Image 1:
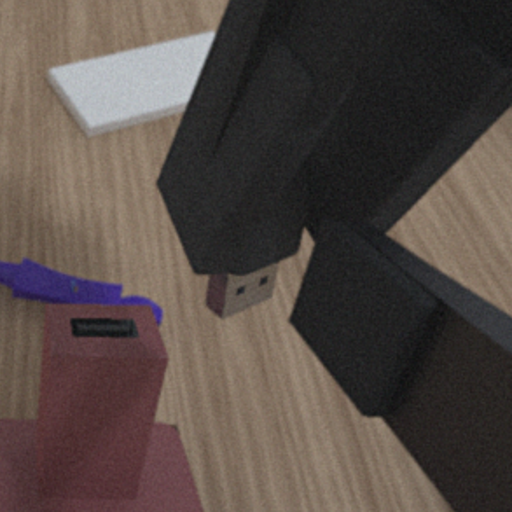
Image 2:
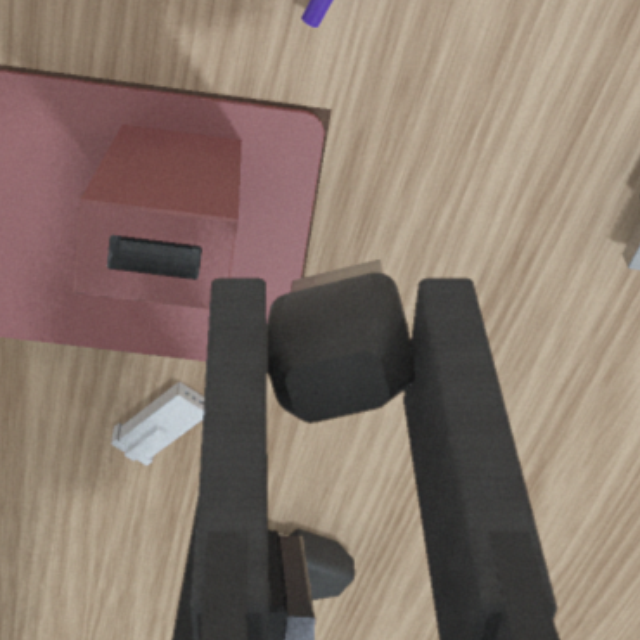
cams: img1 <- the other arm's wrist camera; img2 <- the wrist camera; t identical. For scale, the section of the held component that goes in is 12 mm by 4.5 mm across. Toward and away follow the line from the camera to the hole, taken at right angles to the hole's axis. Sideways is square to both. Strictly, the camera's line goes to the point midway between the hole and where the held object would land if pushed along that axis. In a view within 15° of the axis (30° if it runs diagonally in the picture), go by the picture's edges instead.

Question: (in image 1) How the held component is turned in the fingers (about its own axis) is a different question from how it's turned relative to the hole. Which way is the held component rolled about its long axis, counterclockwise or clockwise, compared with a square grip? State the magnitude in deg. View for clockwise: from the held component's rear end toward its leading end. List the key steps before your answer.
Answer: Across its leading end, its midline runs from [229, 295] to [247, 309]
Square in the fingers, that would run from [232, 294] to [244, 310]
So it's rolled about 17° counterclockwise
Answer: Counterclockwise, 17°

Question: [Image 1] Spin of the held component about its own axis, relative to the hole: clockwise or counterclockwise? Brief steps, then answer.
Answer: Across its leading end, its midline runs from [229, 295] to [247, 309]
Matched to the hole, that would run from [233, 294] to [242, 310]
So it's rolled about 25° counterclockwise
Answer: Counterclockwise

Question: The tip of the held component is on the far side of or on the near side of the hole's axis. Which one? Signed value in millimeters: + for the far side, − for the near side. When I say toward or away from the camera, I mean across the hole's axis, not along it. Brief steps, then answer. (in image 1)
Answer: Image 1: leading end at [238, 302], hole at [103, 327]
Image 2: leading end at [339, 284], hole at [154, 257]
Let g be the gap along the axis, d the offset away from image 1's camera, and s the offset to the right in image 1
s ≈ 22.1 mm
In image 1 it looks 9.5 mm out along the axis: 0.72 g + 0.69 d - 0.09 s = 9.5
In image 2 it looks -2.7 mm out along the axis: 0.36 g - 0.9 d + 0.24 s = -2.7
Solving: g = 5.4 mm, d = 11.0 mm
Answer: +11.0

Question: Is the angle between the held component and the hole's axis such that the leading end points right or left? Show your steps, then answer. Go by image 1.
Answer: Leading end at [238, 302]
10 mm back along its center line: [245, 259]
If it were straight, that would be at [251, 259]
The difference has a component of 5.6 px left
At about 6.27 px/mm, that's 5.6 / 6.27 = 0.9 mm
Its rear end leans asin(0.9 / 10) = 5° that way, so its leading end points right
Answer: Right

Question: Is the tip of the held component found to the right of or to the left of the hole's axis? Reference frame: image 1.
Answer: Right

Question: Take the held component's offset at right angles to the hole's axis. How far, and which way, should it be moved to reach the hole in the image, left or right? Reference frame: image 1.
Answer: 22.1 mm left
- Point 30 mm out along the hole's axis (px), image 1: [123, 193]
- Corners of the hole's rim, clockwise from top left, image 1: [69, 317], [134, 318], [140, 338], [72, 337]
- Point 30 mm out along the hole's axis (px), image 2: [128, 356]
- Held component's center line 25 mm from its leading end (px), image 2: [337, 369]
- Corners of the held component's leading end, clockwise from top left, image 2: [290, 280], [380, 257], [389, 289], [300, 310]
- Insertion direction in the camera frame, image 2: [-0.01, -0.33, 0.94]
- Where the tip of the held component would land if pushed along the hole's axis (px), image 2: [336, 269]
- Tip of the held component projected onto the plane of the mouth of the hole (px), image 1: [231, 323]

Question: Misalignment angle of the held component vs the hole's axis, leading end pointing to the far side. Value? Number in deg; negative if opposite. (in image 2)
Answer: +1

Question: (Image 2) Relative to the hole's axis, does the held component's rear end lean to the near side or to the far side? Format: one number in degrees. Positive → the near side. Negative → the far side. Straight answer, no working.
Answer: +1
